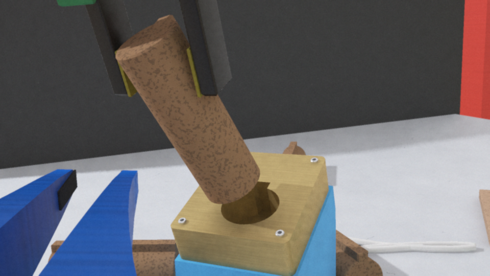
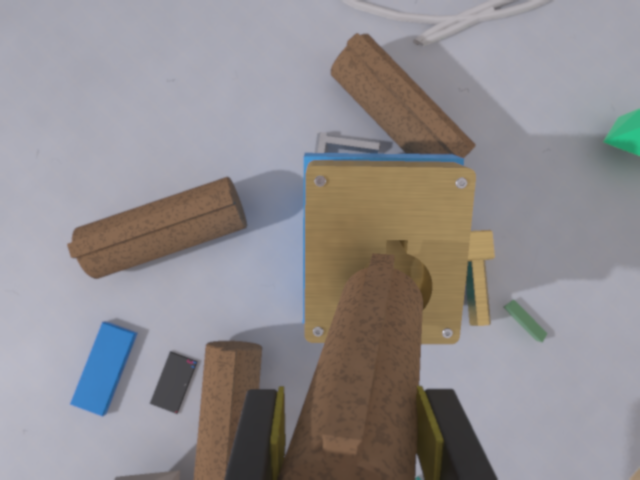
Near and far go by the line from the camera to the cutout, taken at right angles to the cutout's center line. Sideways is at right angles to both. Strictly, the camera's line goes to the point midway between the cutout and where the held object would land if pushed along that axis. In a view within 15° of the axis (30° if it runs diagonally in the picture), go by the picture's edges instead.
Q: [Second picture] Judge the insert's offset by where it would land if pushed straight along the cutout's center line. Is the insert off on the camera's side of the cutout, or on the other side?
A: the camera's side
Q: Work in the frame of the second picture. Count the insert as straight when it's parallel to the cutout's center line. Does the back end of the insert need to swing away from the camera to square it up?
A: No
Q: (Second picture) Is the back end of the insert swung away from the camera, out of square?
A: Yes
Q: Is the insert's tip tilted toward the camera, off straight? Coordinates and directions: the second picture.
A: Yes.
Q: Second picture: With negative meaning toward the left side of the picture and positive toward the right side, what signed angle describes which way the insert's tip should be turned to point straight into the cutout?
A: -15°
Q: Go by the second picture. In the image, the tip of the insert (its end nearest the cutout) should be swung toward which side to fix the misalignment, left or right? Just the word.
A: left
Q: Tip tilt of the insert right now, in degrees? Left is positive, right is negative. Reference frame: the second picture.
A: -15°
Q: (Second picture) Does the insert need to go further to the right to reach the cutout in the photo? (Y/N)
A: Y
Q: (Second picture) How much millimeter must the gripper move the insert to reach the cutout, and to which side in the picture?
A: 6.1 mm to the right
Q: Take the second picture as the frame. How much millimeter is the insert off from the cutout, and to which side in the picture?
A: 6.1 mm to the left
